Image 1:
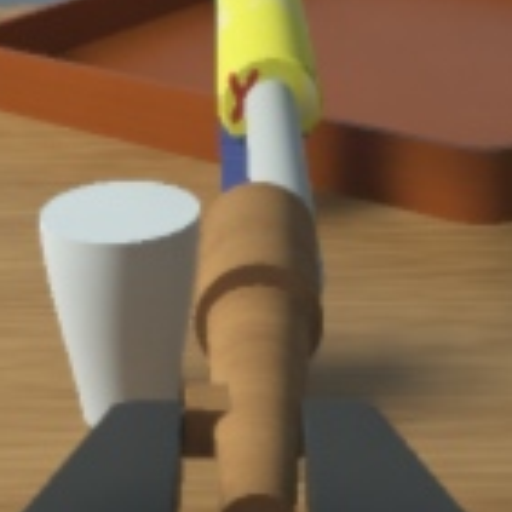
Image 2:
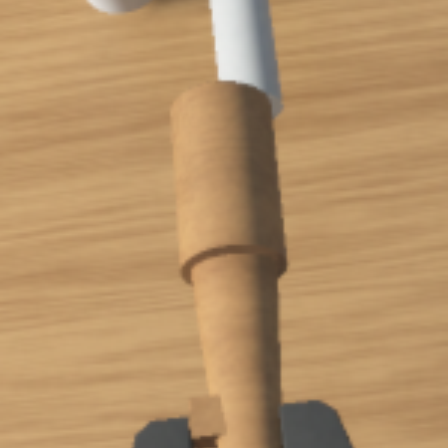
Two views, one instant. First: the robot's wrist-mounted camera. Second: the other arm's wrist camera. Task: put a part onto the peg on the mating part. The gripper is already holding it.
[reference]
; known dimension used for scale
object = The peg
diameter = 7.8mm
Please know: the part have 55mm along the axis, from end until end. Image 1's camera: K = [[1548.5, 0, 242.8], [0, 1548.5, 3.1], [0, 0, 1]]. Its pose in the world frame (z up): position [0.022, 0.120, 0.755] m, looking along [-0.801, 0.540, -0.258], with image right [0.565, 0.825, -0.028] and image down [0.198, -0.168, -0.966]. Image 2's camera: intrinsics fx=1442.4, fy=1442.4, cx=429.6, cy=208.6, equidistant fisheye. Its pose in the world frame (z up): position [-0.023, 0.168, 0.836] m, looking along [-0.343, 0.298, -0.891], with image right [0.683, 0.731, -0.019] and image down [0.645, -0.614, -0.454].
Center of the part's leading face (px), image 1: (259, 233)
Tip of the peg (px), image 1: (290, 280)
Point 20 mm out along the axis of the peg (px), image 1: (300, 366)
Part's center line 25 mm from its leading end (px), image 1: (259, 338)
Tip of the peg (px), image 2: (253, 109)
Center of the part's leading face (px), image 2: (221, 107)
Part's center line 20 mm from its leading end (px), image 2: (233, 254)
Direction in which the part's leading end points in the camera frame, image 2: [-0.14, -0.88, 0.46]
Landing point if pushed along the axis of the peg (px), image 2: (218, 83)
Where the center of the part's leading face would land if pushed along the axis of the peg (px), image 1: (258, 220)

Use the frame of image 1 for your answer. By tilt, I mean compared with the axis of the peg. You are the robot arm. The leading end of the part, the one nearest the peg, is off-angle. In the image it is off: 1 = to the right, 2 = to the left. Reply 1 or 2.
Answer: 1

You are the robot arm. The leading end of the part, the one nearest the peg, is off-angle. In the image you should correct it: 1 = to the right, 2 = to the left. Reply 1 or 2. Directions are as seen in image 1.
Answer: 2

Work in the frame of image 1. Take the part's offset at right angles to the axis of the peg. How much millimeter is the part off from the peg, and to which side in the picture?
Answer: 2.9 mm to the left

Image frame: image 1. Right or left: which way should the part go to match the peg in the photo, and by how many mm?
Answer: Right, 2.9 mm

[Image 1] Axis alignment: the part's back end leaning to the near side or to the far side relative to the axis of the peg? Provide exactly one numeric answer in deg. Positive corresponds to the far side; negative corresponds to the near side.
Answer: -1

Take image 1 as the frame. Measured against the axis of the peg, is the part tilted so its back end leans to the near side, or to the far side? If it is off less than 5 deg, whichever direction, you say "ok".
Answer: ok

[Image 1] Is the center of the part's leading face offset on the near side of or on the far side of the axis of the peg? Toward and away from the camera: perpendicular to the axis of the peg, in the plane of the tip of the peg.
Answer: Near side

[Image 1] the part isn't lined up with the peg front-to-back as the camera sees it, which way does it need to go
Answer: back, away from the camera
